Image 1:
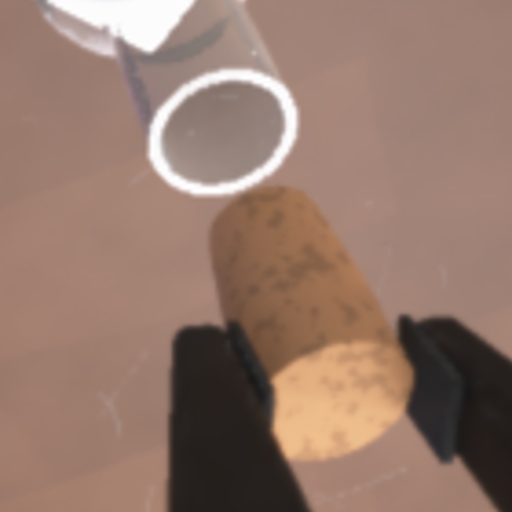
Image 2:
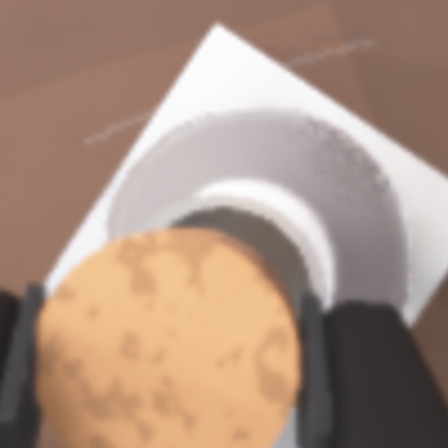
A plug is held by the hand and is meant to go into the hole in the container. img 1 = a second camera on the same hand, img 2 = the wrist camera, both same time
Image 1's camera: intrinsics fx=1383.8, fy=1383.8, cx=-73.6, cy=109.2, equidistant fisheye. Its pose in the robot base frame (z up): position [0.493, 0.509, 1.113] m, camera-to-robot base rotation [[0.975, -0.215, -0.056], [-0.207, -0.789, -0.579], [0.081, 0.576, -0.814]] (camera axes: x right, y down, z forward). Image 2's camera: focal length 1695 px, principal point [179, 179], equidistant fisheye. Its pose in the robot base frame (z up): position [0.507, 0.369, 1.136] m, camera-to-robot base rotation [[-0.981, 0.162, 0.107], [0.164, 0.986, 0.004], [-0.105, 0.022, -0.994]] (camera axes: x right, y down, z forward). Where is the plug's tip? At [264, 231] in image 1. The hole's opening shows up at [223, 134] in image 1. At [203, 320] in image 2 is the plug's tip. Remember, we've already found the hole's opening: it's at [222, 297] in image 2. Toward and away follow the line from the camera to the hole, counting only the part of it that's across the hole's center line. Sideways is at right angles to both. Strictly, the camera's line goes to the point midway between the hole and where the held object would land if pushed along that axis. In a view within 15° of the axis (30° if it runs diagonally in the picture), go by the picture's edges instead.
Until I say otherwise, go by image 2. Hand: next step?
It's lined up and straight, so guide it straight in.
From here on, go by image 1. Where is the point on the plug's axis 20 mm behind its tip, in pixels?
[306, 335]
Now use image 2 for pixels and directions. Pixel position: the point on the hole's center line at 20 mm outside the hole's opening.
[205, 316]
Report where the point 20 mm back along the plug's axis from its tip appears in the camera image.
[180, 346]
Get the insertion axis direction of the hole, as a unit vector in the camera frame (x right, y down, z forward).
[0.11, -0.02, 0.99]
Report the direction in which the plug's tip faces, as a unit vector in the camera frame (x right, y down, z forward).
[0.11, -0.02, 0.99]
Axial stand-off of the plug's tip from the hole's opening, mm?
22.2 mm
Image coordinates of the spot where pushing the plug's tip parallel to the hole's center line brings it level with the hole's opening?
[222, 298]
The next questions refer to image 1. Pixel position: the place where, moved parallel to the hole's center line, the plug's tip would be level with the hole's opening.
[223, 133]
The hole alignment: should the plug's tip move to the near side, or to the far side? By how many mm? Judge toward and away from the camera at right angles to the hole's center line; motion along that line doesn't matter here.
Far side, 0.1 mm
